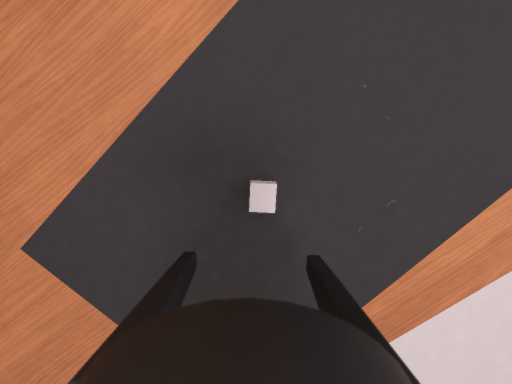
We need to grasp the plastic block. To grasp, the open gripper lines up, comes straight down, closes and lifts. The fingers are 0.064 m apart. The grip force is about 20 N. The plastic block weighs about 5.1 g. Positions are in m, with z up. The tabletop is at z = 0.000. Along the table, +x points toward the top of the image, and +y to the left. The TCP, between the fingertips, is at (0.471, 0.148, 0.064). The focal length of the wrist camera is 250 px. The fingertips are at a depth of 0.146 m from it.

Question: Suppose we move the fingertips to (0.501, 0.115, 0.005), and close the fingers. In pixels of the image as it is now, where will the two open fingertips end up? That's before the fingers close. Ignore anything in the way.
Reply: (254, 189) and (335, 191)

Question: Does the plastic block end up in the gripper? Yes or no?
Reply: No

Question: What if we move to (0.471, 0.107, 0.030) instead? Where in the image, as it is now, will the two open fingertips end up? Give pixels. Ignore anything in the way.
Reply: (265, 237) and (354, 239)

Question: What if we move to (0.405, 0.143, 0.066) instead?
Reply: (210, 358) and (311, 360)

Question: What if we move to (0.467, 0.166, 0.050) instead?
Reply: (174, 255) and (273, 257)

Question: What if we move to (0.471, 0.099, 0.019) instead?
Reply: (275, 231) and (359, 233)

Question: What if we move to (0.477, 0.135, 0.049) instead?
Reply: (223, 239) and (323, 241)

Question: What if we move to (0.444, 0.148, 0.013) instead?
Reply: (212, 260) and (292, 262)

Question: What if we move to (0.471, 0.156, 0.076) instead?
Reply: (177, 270) and (296, 273)

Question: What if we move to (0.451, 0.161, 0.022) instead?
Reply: (194, 257) and (278, 259)
